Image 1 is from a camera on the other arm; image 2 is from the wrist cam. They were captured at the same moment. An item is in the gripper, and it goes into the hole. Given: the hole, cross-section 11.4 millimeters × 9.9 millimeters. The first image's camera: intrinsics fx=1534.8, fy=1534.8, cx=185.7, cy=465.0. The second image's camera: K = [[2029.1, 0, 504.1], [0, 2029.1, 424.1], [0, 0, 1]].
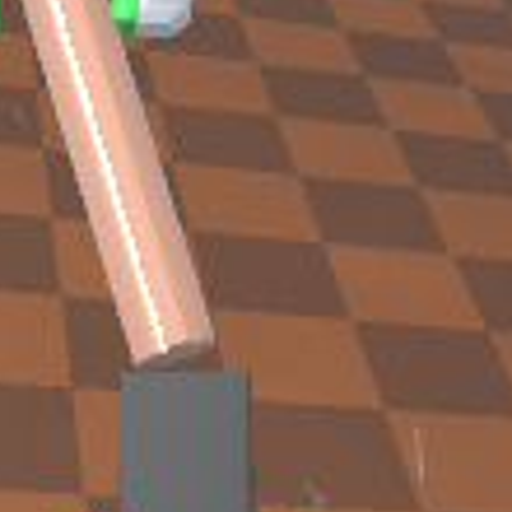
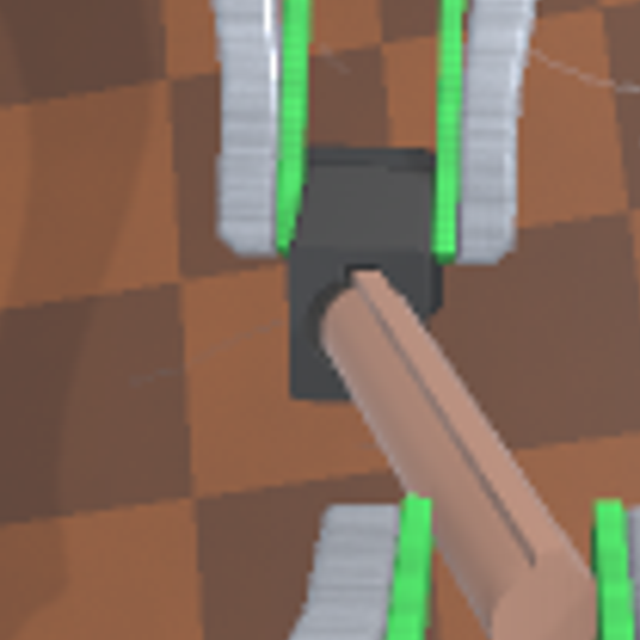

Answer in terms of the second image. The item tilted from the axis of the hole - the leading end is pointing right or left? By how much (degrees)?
17.2 degrees left
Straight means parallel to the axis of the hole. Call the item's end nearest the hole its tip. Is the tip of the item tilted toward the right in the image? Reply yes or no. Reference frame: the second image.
no
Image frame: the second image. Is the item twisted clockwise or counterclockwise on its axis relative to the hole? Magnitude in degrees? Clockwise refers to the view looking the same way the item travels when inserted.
1.6 degrees counterclockwise
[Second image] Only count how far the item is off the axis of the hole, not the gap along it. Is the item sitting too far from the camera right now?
No
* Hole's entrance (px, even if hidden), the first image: (186, 383)
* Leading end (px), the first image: (175, 354)
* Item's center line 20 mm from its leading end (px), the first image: (123, 185)
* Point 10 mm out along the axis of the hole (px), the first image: (186, 294)
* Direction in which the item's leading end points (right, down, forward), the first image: [0.30, 0.95, -0.10]
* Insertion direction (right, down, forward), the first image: [0.00, 1.00, -0.09]
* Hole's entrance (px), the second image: (357, 327)
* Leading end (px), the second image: (367, 327)
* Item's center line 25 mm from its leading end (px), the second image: (437, 441)
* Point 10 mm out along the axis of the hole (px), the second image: (352, 368)
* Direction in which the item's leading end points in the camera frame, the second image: [-0.31, -0.45, 0.84]
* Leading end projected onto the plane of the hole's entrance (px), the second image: (368, 315)
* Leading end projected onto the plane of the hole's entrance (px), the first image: (175, 381)
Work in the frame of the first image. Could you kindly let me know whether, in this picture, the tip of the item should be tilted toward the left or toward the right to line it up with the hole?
The tip should be tilted toward the left.
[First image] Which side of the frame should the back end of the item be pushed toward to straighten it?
Right
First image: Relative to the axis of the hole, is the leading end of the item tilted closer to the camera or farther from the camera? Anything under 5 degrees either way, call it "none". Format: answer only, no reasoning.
none
